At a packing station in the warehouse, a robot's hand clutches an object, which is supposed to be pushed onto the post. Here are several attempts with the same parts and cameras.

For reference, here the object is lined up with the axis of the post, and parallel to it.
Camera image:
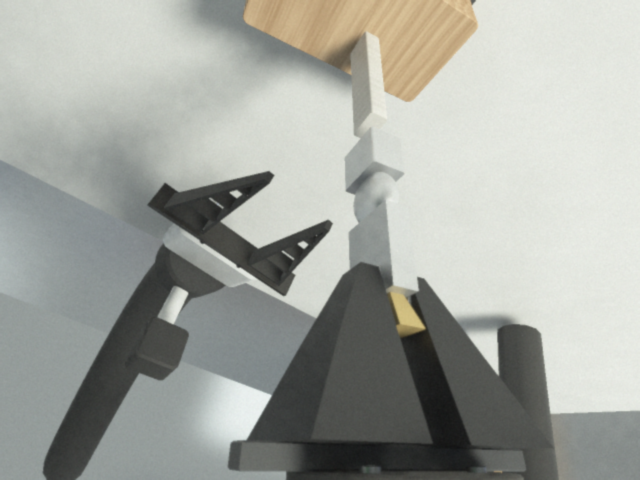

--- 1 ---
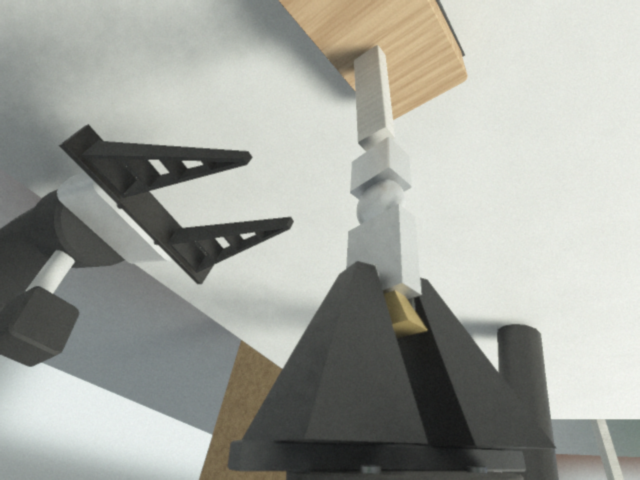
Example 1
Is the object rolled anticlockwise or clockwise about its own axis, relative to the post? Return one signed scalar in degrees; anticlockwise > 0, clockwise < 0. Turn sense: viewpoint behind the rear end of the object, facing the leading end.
8.6
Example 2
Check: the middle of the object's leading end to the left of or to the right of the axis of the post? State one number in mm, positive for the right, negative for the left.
1
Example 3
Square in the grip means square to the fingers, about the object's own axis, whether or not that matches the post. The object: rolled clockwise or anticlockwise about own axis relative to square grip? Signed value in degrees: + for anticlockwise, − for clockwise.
-15.1
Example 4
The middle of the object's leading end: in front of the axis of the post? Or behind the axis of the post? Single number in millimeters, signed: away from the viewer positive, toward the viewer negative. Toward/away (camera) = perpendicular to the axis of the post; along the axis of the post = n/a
2

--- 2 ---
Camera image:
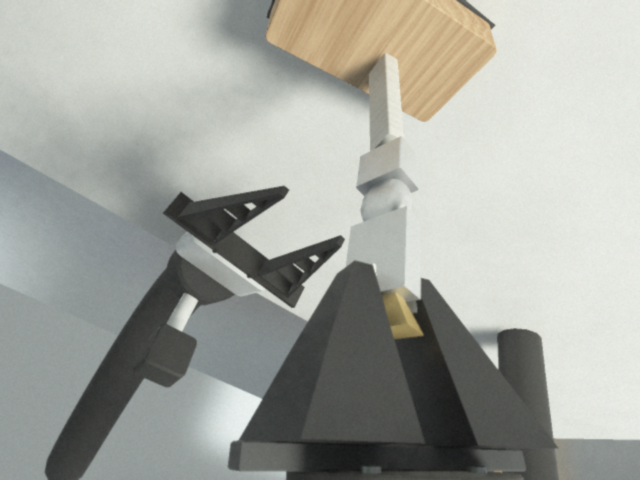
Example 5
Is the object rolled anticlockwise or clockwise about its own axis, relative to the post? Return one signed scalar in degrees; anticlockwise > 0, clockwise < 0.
-21.3
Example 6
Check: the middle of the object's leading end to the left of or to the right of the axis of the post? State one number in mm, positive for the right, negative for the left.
1
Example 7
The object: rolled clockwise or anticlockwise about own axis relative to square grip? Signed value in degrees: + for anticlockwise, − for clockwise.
-21.3
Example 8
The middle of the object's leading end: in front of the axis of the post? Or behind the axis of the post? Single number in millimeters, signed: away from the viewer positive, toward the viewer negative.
-1

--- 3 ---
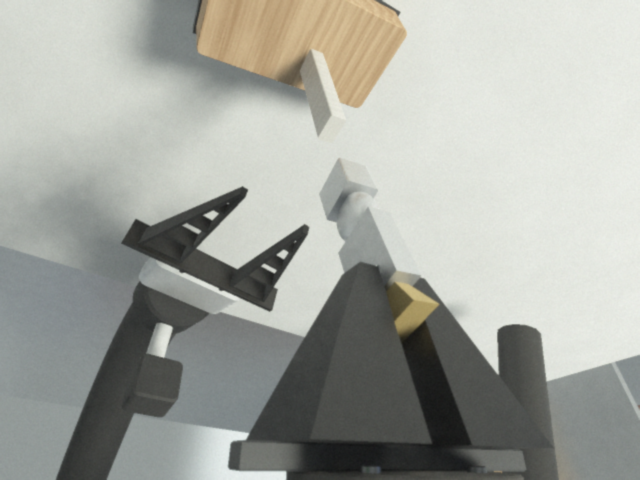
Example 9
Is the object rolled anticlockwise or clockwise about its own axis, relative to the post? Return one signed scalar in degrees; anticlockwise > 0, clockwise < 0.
0.0
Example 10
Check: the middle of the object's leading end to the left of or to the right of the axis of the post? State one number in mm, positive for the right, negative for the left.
-2
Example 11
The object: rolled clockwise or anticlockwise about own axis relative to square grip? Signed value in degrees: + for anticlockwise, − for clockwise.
1.7
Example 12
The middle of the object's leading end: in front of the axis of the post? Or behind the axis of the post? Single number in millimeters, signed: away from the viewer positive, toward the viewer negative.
5

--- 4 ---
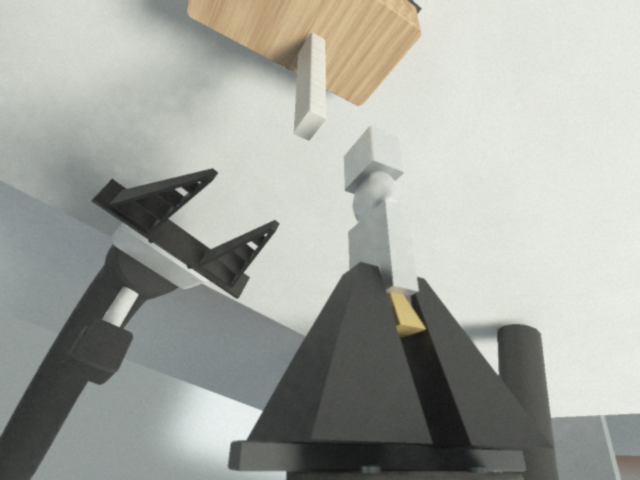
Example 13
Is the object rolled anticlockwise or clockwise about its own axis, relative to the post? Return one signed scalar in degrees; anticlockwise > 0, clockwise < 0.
3.6
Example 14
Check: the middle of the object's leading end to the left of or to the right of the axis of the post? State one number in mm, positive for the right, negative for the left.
27
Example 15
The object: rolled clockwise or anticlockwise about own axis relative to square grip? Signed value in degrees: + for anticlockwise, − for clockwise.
0.0
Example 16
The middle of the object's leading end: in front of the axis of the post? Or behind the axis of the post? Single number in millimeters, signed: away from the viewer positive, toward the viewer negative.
2

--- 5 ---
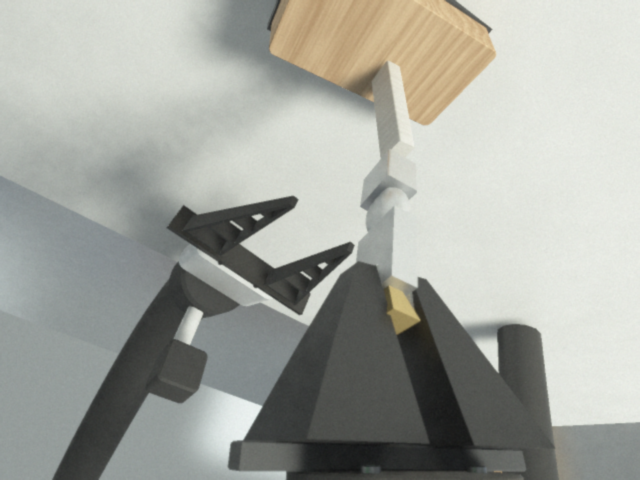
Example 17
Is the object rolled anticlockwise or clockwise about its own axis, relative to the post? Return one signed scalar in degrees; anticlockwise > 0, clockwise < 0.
0.8
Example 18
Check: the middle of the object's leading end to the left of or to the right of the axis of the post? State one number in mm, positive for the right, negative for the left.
-5
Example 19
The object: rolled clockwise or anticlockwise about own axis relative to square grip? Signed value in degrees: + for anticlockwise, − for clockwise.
0.3
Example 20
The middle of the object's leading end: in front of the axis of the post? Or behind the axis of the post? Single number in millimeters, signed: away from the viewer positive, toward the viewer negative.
3

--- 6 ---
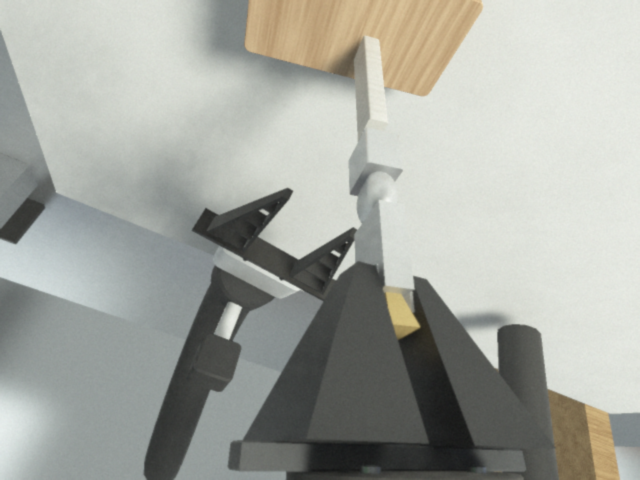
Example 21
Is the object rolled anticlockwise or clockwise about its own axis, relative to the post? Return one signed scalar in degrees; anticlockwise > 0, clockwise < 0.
0.0
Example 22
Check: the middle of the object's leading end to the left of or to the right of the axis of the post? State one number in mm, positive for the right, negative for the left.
0
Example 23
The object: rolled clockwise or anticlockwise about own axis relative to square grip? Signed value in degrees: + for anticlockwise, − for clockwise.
12.0
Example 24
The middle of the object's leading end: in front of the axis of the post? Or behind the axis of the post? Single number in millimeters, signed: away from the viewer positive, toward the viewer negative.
0

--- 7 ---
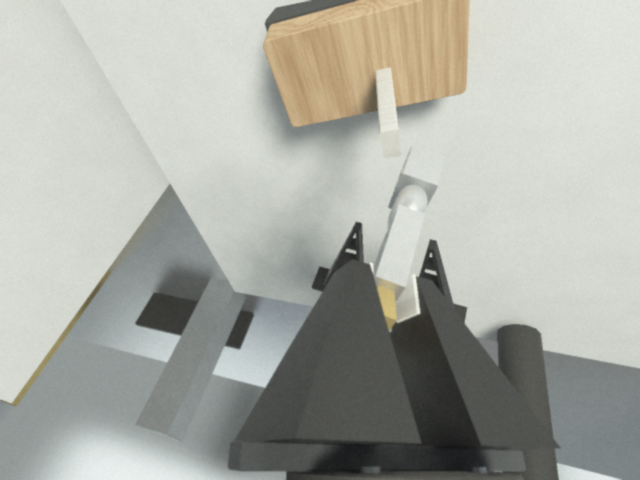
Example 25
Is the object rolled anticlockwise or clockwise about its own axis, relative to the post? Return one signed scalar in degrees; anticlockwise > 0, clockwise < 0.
-22.4
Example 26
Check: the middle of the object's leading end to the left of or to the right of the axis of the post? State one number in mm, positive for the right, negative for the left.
12
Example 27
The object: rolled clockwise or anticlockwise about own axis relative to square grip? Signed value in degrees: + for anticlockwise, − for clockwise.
22.5
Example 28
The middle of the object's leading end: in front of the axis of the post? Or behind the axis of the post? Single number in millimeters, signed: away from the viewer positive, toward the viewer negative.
4
